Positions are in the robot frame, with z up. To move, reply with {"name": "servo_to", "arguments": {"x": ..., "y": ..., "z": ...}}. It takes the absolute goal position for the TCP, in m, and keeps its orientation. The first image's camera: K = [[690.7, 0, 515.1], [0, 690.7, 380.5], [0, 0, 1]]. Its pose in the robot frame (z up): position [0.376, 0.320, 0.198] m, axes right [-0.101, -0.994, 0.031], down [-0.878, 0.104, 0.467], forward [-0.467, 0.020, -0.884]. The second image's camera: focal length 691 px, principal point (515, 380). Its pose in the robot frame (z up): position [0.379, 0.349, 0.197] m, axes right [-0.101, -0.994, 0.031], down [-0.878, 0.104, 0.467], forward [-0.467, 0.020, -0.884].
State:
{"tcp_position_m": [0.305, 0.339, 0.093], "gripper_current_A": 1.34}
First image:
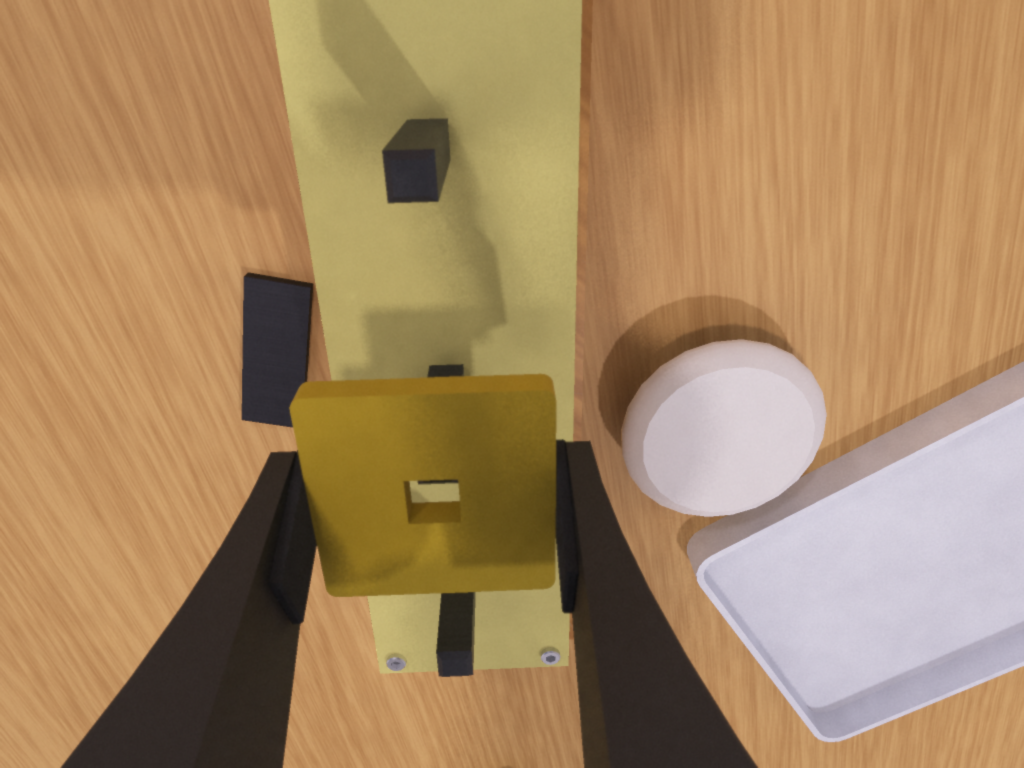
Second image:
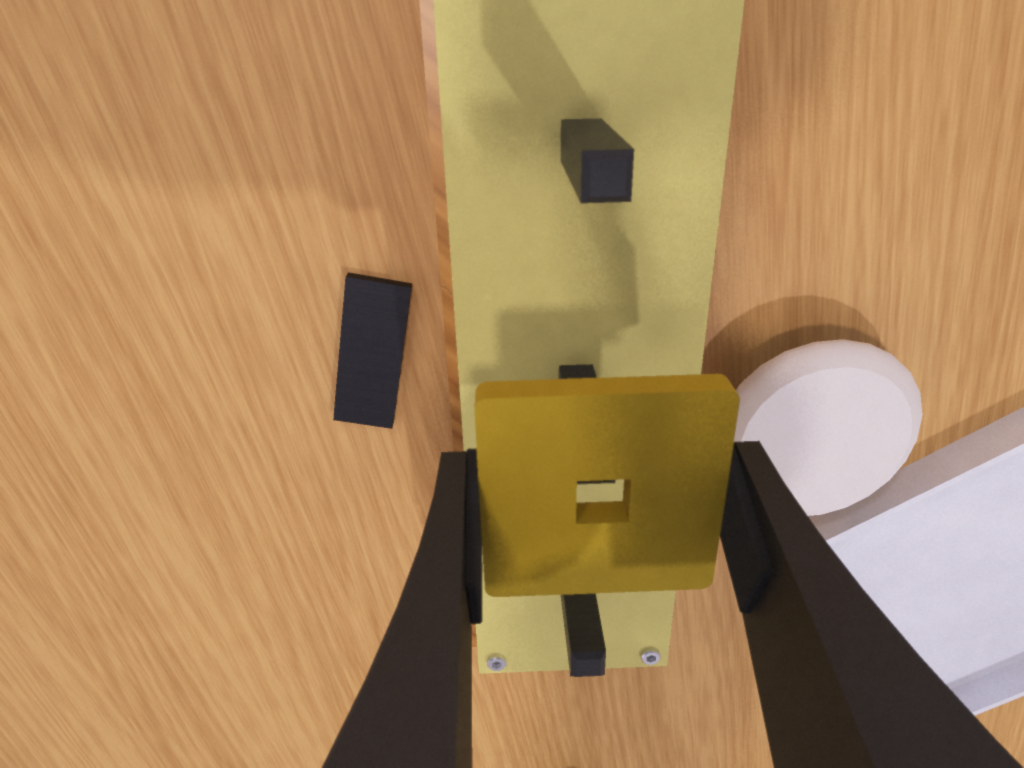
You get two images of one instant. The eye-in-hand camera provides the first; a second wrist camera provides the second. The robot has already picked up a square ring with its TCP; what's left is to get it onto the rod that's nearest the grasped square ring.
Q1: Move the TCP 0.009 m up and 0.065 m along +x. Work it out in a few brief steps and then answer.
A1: Now at [0.305, 0.339, 0.093]
Move by [0.065, 0.000, 0.009]
x: 0.305 + 0.065 = 0.370
y: 0.339 + 0.000 = 0.339
z: 0.093 + 0.009 = 0.102
So: {"name": "servo_to", "arguments": {"x": 0.370, "y": 0.339, "z": 0.102}}
